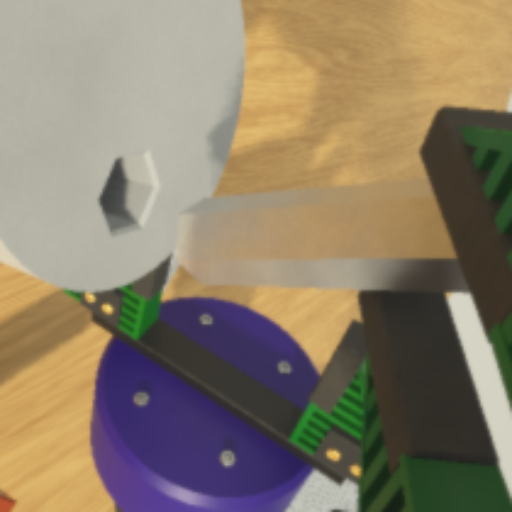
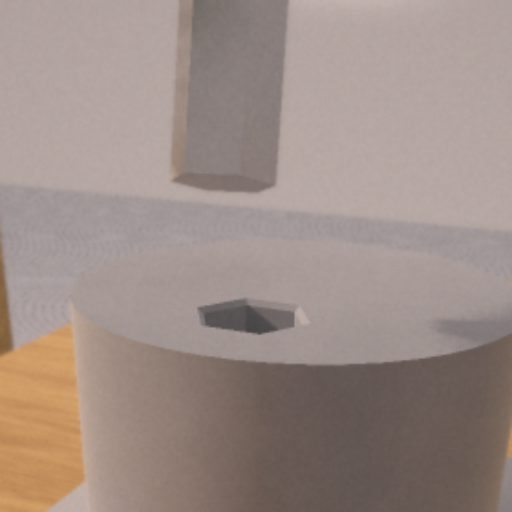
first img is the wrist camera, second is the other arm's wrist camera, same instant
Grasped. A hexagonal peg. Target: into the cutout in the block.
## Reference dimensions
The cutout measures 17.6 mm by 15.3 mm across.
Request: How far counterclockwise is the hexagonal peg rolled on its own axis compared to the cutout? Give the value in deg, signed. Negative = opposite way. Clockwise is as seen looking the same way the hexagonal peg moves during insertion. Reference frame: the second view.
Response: 12

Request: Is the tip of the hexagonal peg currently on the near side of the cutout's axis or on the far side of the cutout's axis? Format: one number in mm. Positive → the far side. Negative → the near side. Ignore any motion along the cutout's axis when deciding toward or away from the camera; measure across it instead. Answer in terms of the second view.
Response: -2.1

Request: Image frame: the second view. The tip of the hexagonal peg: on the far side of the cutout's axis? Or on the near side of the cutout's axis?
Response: near side

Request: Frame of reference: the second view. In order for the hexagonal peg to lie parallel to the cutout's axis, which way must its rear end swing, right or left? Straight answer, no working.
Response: left

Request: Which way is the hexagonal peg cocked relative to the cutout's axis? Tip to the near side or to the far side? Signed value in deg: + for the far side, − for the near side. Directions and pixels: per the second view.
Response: -18

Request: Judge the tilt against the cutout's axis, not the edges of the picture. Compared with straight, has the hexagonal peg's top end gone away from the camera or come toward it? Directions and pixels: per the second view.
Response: Away
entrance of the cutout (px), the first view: (131, 193)
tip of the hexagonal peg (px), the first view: (202, 240)
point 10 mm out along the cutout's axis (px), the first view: (169, 204)
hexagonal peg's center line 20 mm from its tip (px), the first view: (297, 237)
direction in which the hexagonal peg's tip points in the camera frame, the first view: [-0.74, 0.05, 0.67]
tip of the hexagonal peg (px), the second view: (222, 183)
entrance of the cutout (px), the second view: (252, 315)
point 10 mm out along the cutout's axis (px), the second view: (253, 252)
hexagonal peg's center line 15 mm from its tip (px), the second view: (228, 77)
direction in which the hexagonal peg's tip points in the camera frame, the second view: [-0.07, 0.99, 0.13]
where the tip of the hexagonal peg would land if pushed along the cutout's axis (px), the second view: (222, 318)
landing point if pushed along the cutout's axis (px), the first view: (118, 214)

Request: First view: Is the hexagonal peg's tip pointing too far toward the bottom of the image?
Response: Yes

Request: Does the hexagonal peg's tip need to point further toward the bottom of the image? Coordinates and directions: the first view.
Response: No
